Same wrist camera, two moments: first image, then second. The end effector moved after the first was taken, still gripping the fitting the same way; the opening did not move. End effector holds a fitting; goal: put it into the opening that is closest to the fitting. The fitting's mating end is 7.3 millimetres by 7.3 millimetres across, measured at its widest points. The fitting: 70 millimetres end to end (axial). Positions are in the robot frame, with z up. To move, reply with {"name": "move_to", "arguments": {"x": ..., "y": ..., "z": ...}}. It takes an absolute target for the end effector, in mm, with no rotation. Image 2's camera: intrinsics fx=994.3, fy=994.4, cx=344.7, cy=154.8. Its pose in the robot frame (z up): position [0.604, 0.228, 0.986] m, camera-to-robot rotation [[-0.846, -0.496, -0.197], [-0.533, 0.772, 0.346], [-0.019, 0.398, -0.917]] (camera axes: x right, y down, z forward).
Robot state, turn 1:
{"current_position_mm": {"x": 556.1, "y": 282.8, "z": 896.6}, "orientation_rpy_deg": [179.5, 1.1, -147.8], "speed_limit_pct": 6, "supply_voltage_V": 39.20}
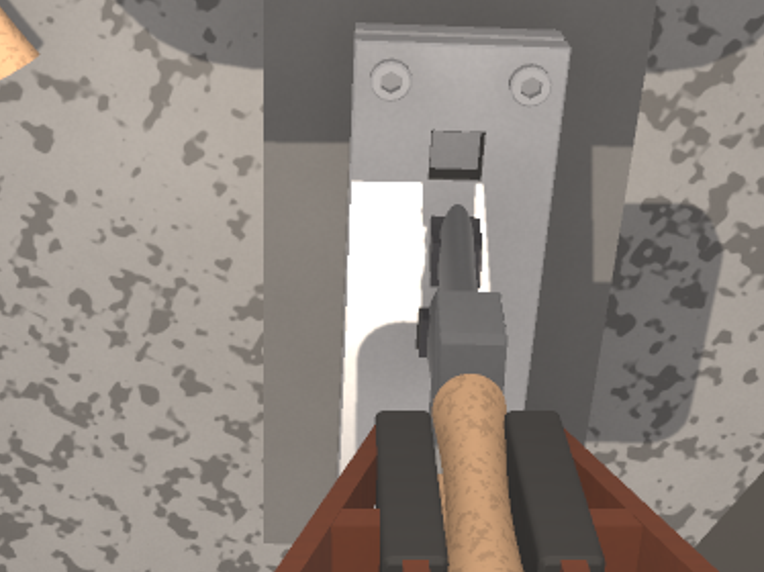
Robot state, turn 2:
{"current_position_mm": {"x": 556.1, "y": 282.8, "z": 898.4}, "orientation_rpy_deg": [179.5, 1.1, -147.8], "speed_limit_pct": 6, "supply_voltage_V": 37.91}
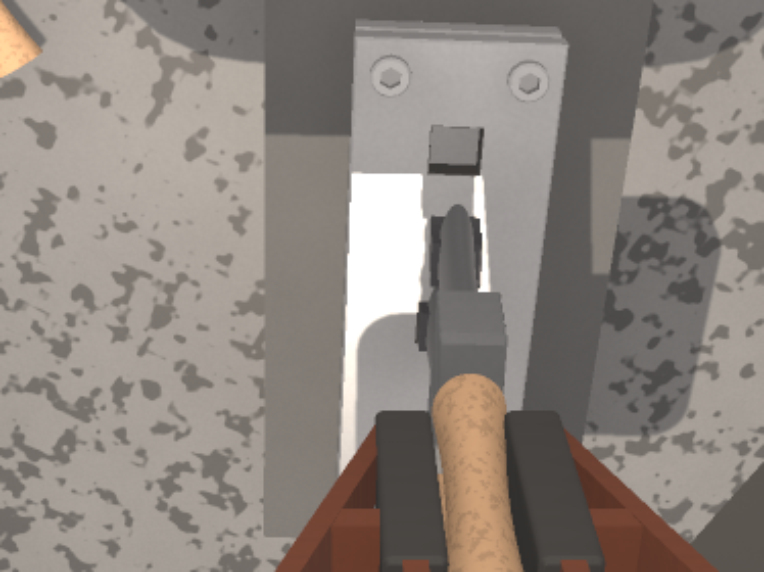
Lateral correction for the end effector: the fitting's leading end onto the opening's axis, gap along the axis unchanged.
{"name": "move_to", "arguments": {"x": 561.7, "y": 273.2, "z": 898.4}}
